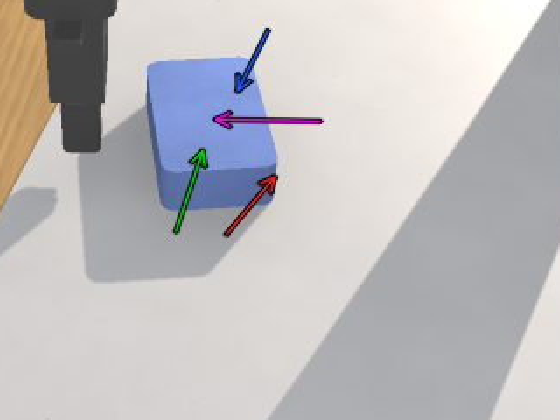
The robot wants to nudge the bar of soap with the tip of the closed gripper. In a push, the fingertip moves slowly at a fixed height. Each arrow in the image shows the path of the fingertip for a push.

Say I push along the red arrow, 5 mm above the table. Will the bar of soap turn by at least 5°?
Yes.
